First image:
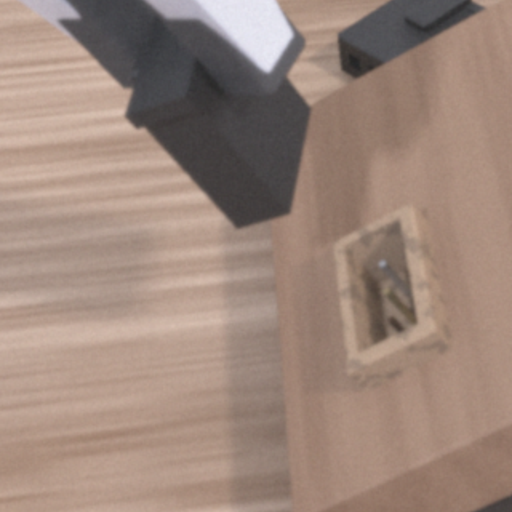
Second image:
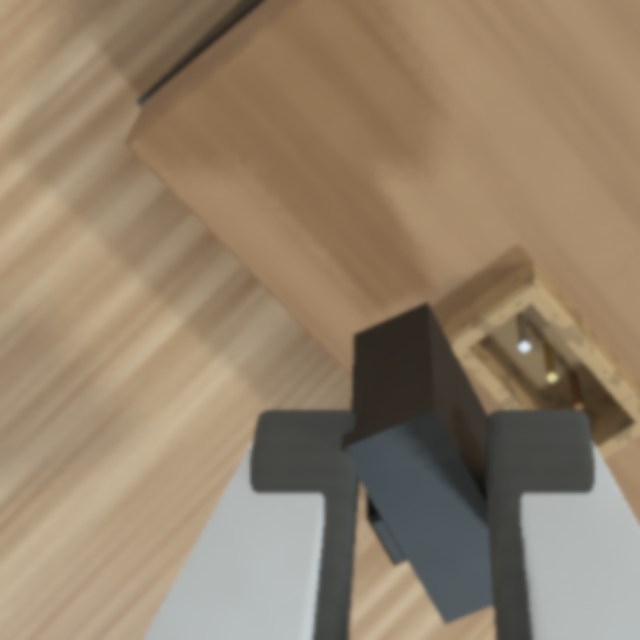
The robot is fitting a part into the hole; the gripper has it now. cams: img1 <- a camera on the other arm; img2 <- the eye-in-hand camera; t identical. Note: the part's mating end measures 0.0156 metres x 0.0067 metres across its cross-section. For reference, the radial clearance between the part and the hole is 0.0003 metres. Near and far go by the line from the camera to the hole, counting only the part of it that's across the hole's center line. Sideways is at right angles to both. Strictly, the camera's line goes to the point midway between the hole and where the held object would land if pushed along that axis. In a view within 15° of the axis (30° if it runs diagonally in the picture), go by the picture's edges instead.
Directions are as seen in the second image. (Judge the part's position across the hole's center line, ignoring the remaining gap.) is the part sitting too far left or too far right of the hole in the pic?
too far left
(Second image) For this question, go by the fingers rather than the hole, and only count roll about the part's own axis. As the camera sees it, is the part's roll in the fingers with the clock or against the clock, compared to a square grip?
against the clock
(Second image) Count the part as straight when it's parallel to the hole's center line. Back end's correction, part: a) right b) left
b
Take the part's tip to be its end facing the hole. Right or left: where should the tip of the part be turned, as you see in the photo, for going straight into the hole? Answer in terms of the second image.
right
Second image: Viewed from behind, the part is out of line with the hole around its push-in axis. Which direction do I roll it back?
Counterclockwise
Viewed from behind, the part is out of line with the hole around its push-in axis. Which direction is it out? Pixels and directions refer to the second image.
Clockwise
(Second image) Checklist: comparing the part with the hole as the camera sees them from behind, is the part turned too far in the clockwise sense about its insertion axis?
Yes
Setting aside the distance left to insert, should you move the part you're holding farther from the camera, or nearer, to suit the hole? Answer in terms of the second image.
Farther
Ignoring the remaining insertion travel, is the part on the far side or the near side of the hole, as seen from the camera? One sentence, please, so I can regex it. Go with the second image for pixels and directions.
It is on the near side.
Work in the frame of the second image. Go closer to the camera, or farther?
Farther.
